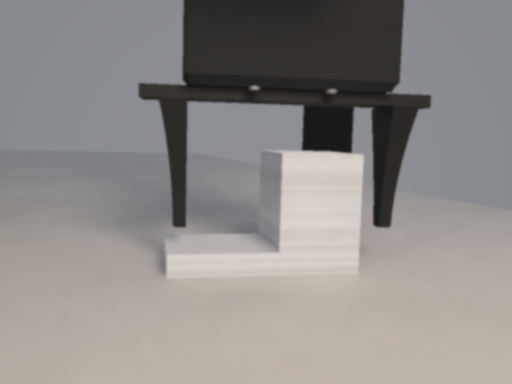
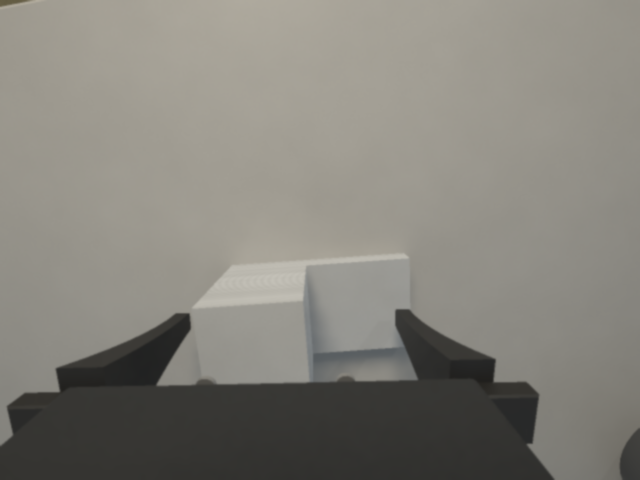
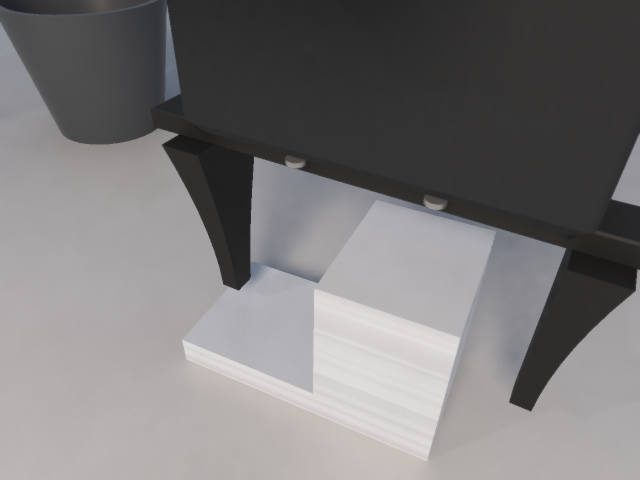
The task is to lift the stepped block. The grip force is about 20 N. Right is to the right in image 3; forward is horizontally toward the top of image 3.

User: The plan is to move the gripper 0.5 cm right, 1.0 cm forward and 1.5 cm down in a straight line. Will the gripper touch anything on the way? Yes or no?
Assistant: Yes
